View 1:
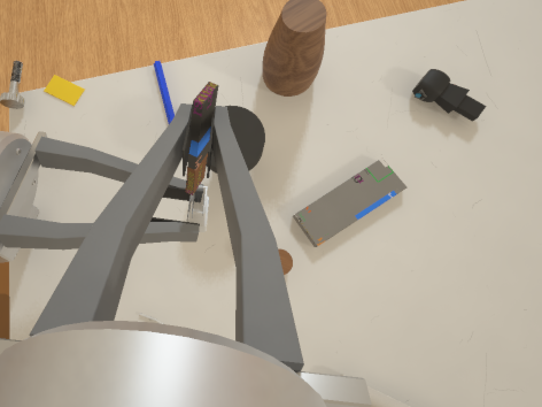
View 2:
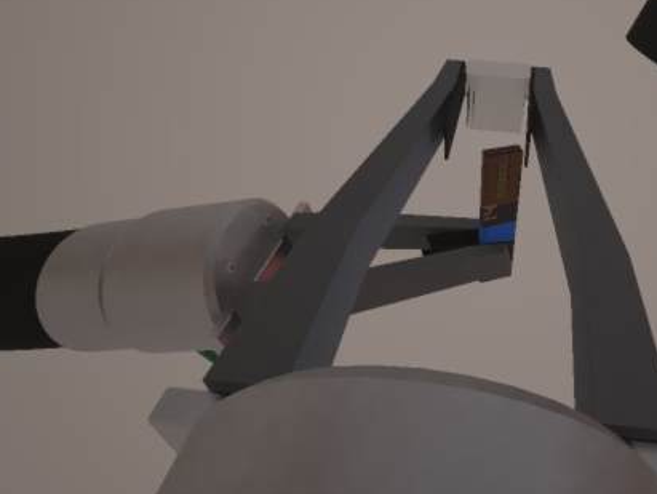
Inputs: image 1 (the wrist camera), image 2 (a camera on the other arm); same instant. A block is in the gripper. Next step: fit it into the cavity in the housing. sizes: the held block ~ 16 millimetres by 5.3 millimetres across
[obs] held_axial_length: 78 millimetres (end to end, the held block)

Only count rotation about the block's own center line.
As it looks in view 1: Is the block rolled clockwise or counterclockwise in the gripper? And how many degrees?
Clockwise, 23 degrees

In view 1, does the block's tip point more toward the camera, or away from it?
Away

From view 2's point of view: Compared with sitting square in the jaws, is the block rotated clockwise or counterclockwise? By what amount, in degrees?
Counterclockwise, 23 degrees

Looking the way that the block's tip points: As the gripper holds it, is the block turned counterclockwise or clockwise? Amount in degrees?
Clockwise, 23 degrees

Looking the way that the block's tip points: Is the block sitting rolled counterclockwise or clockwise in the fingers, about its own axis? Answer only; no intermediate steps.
Clockwise
